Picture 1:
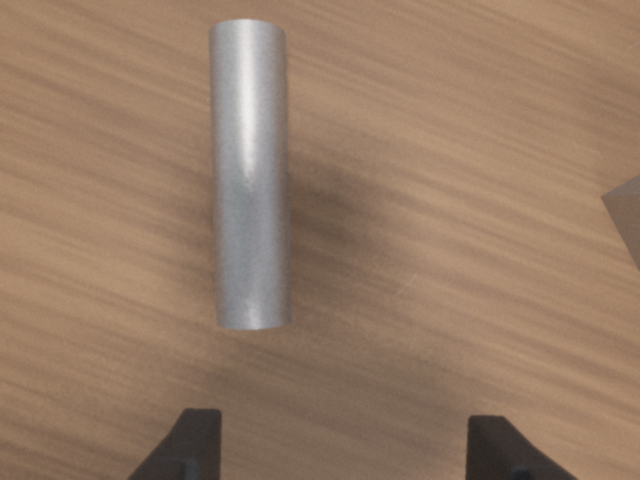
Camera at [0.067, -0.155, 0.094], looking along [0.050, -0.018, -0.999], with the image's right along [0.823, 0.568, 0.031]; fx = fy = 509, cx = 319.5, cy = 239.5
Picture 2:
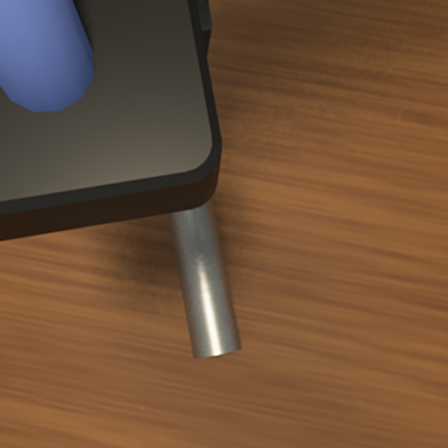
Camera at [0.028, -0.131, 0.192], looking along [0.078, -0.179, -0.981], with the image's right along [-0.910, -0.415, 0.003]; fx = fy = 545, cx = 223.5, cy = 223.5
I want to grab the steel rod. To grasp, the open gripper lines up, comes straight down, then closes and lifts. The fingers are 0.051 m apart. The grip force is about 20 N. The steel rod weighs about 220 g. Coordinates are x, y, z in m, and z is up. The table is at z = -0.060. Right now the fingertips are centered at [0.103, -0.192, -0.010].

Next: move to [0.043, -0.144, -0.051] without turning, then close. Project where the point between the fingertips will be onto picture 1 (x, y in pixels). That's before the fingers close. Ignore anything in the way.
[254, 136]

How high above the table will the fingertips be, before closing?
0.009 m

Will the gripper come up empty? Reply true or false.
false

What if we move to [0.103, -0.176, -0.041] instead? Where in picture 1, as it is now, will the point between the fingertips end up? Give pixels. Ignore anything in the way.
[367, 358]

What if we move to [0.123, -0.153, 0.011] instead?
[582, 401]
